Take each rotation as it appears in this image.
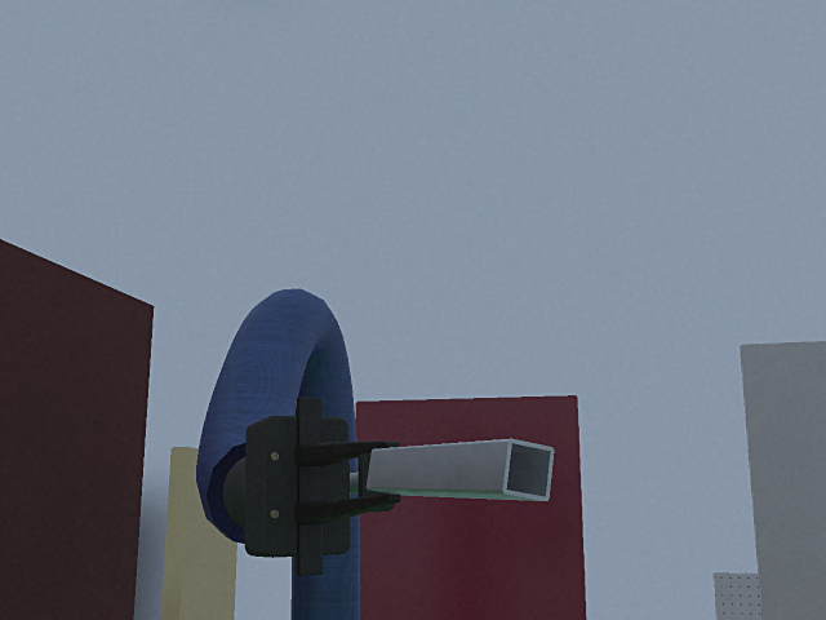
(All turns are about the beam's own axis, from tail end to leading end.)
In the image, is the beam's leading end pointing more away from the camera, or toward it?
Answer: Toward
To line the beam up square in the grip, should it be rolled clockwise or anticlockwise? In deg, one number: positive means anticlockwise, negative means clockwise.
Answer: 10
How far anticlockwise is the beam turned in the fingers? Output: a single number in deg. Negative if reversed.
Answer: -10
